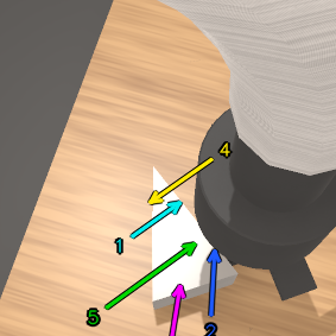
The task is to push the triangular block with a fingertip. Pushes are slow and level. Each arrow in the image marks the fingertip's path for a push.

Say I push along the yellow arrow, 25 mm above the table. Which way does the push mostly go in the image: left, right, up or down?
left

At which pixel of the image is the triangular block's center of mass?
(180, 252)

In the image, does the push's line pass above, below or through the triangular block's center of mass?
Above it

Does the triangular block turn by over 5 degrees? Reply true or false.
true
